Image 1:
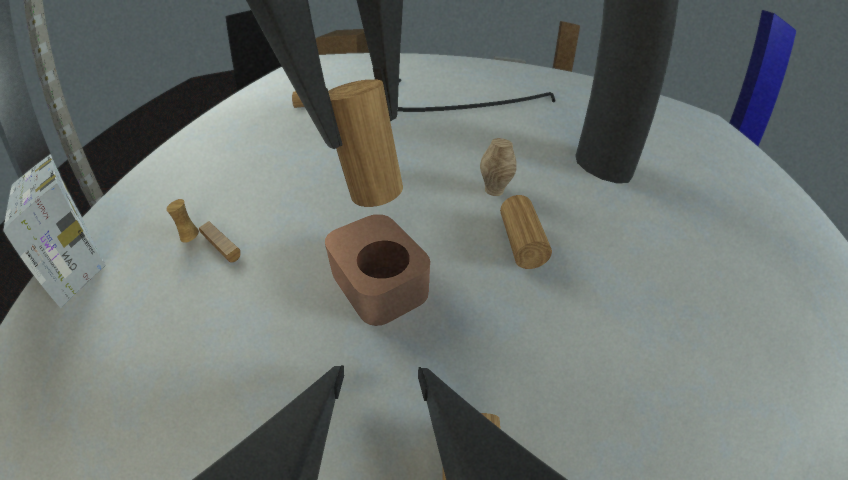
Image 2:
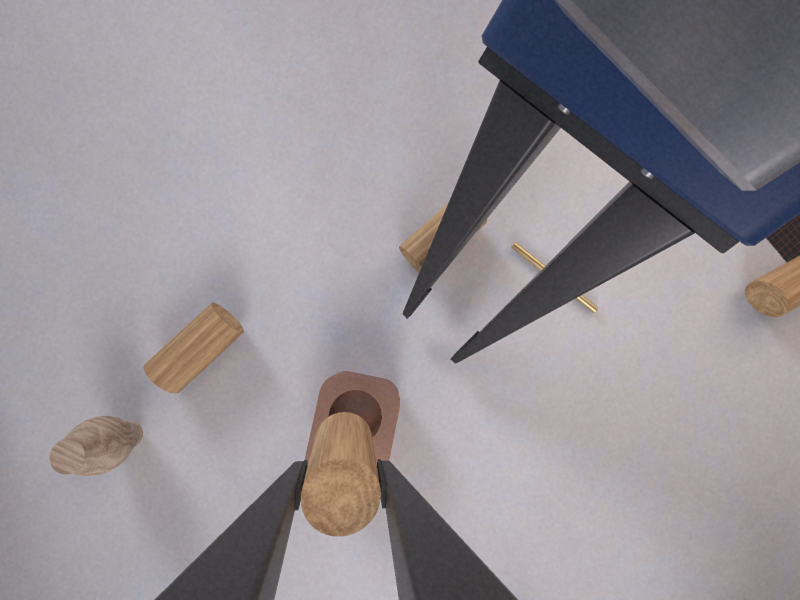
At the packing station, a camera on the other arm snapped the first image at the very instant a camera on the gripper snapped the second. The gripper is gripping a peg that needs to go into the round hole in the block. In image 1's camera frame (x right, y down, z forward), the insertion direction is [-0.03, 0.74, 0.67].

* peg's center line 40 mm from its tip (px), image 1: x=354, y=101
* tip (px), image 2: x=343, y=440
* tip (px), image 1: x=376, y=190
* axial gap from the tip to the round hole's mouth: 38 mm
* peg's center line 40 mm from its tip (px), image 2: x=341, y=488
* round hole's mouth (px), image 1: x=383, y=258
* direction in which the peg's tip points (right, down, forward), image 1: [0.12, 0.73, 0.67]
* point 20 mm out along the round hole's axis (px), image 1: x=380, y=227

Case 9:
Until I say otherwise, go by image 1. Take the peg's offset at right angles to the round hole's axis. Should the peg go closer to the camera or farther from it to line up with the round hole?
Closer

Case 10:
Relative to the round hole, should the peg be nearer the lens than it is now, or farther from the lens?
Nearer
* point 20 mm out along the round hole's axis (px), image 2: x=351, y=425
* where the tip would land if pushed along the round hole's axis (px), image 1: x=381, y=255
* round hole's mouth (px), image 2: x=355, y=417
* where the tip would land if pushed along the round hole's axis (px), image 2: x=352, y=421

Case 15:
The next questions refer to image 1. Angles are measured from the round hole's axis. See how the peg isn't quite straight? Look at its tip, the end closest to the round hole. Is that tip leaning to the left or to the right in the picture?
Right

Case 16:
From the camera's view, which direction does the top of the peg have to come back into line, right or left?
Right
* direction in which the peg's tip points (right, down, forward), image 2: [-0.13, -0.01, 0.99]
